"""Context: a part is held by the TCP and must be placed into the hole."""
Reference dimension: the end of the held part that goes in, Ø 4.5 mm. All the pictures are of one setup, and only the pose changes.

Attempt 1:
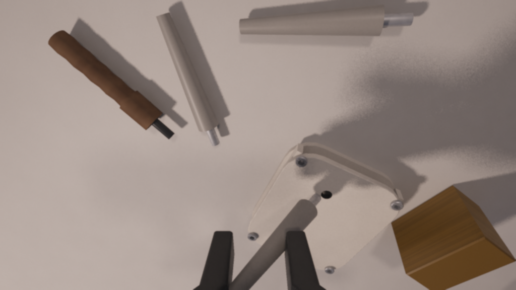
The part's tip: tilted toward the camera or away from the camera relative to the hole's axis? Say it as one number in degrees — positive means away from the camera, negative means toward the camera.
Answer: 5
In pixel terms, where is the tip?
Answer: [317, 197]
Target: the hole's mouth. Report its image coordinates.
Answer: [326, 194]
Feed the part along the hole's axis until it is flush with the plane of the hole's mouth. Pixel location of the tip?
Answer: [317, 194]
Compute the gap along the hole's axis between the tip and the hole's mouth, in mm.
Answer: 2 mm

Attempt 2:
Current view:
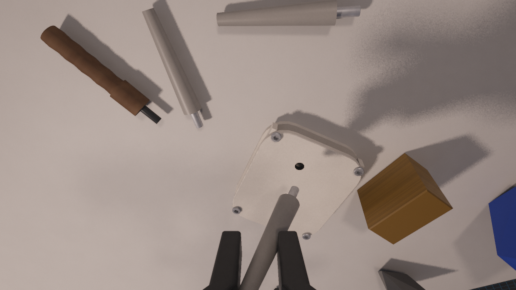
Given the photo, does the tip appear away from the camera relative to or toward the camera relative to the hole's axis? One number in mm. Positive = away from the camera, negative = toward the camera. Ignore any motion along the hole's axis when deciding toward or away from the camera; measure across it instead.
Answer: -2
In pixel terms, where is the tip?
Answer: [295, 189]
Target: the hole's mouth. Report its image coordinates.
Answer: [299, 166]
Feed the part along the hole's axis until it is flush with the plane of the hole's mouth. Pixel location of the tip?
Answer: [294, 164]
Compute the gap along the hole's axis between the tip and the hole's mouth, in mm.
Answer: 22 mm

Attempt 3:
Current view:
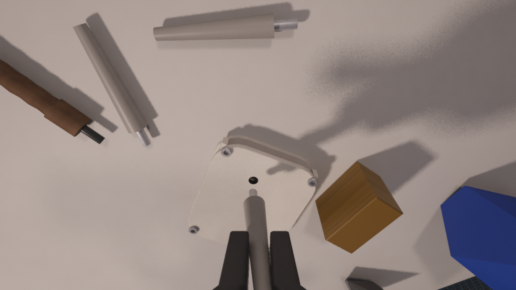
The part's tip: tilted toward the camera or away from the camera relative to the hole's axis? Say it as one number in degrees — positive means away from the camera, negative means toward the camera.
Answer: 4
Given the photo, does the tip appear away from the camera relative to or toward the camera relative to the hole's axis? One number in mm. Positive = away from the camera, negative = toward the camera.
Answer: -1
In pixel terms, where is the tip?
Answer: [252, 191]
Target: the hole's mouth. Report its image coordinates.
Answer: [253, 180]
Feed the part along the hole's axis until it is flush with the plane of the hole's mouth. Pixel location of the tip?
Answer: [253, 178]
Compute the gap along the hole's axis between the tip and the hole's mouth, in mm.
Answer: 12 mm
